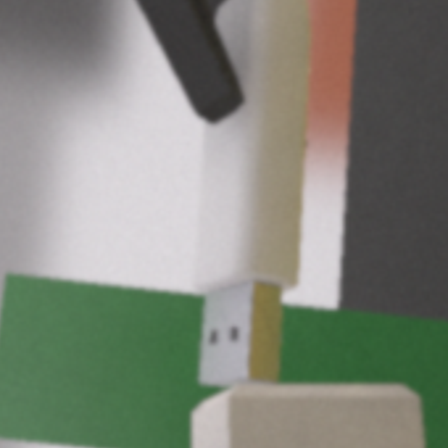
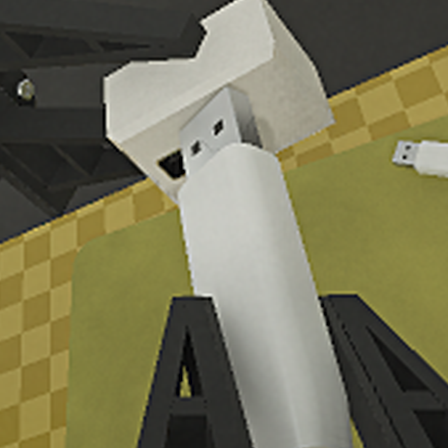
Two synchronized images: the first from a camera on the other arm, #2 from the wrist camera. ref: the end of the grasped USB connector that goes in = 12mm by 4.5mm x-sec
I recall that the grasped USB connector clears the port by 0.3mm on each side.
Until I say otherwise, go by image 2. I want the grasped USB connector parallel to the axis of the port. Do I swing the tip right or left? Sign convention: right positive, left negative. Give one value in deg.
1

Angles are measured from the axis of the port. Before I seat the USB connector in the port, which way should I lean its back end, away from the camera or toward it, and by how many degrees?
Toward the camera, by 6 degrees.

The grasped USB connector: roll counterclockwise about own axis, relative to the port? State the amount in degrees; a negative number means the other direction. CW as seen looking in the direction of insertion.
20

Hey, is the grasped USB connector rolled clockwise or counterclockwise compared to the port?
Counterclockwise

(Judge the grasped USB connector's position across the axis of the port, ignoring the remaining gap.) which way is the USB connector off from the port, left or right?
right

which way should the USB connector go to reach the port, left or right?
left

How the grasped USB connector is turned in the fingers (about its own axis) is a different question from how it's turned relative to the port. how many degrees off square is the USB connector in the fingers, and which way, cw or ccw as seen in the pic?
32° cw

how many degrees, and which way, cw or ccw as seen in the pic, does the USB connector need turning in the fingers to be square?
32° ccw

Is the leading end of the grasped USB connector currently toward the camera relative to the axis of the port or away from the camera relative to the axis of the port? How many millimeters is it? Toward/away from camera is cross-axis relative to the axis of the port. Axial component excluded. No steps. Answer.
Toward, 9.2 mm

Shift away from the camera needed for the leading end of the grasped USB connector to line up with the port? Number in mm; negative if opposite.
9.2

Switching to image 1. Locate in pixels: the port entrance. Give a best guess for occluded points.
x=307, y=391

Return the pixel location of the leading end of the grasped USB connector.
x=236, y=383

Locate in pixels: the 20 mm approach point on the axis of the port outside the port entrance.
x=296, y=225

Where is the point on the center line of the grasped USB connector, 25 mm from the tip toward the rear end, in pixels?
x=248, y=191

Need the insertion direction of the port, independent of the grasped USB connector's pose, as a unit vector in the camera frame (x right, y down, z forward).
[0.01, 0.97, -0.26]

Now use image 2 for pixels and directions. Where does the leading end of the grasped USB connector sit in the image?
x=212, y=114

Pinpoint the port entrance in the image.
x=198, y=153

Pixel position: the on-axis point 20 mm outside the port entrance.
x=215, y=252

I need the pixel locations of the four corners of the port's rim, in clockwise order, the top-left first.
x=157, y=162, x=223, y=126, x=239, y=145, x=174, y=179

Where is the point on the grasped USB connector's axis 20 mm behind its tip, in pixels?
x=237, y=222

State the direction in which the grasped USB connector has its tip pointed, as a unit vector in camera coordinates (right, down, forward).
[-0.09, -0.69, 0.72]

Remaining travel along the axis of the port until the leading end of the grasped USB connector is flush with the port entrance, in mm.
1.5 mm

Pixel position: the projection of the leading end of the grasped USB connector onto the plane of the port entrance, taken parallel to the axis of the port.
x=211, y=107

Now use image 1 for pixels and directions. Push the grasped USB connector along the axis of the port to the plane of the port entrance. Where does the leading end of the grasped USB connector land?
x=237, y=396

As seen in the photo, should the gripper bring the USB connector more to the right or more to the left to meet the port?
It should bring it more to the right.
